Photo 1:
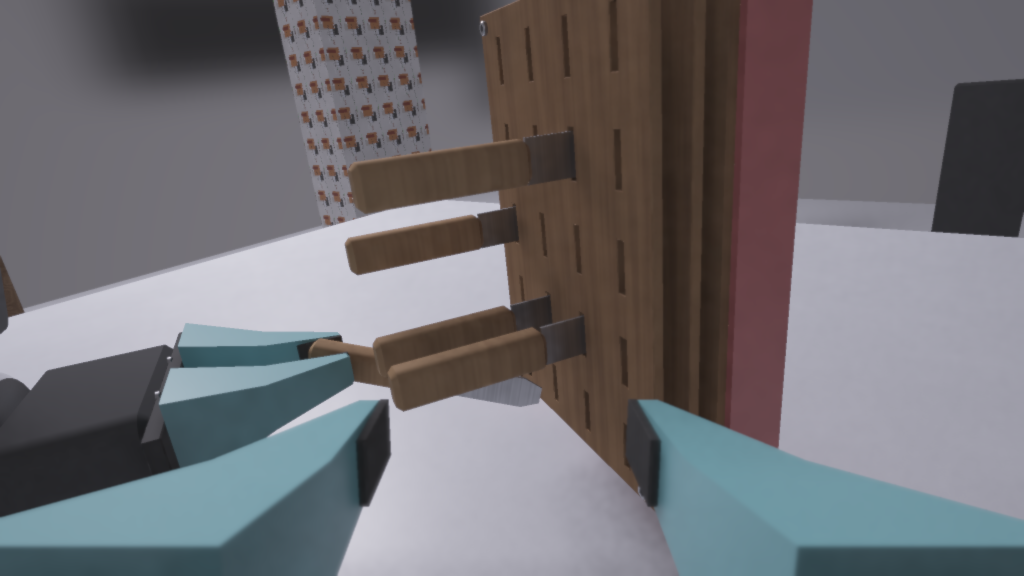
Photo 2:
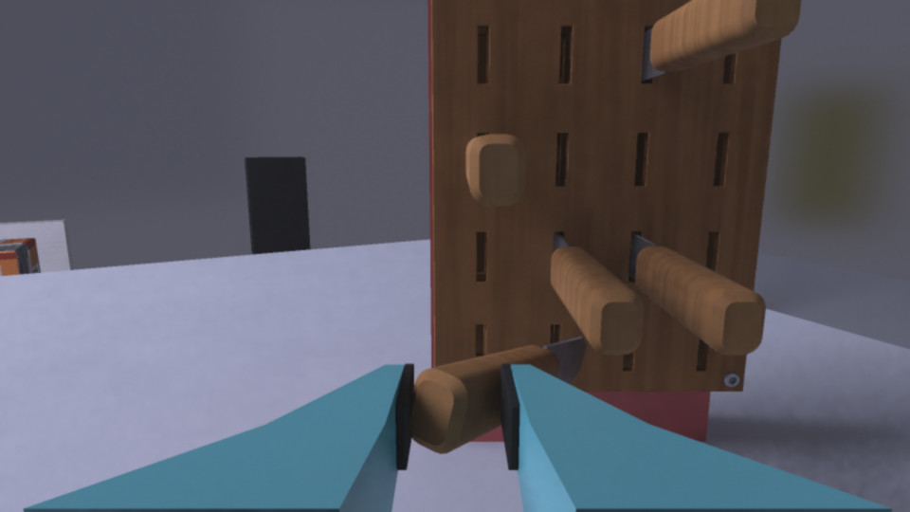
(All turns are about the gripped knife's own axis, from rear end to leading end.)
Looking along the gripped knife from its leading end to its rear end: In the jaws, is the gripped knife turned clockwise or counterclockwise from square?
Counterclockwise

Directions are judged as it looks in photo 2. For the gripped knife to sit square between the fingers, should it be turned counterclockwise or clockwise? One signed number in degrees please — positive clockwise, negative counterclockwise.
-16

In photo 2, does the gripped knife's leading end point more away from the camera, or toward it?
Away
